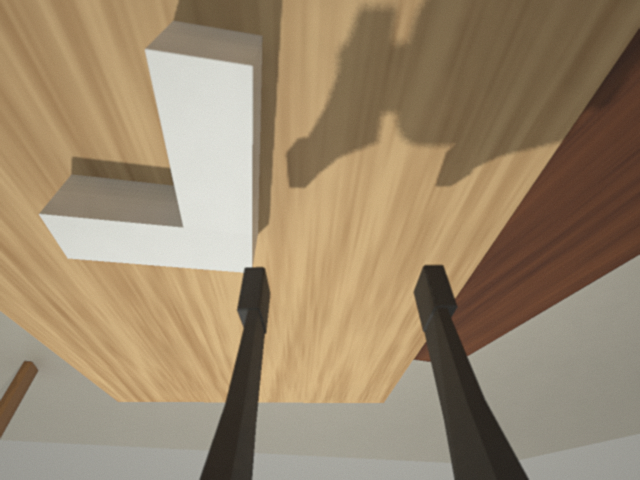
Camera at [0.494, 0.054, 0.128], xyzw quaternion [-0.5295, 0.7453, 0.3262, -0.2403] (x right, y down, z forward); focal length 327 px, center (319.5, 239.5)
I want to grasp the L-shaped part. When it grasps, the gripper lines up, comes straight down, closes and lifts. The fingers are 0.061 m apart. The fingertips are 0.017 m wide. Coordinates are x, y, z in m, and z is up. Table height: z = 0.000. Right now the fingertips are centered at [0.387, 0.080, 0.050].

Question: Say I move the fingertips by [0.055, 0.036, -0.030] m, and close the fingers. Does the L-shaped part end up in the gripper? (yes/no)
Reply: yes

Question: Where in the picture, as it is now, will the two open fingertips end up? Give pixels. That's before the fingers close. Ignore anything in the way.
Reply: [125, 155] and [286, 153]

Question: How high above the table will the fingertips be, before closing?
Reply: 0.020 m

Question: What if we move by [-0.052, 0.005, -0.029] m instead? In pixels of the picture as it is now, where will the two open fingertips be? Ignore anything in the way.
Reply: [304, 290] and [409, 288]

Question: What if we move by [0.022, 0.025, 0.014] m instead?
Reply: [171, 294] and [345, 291]
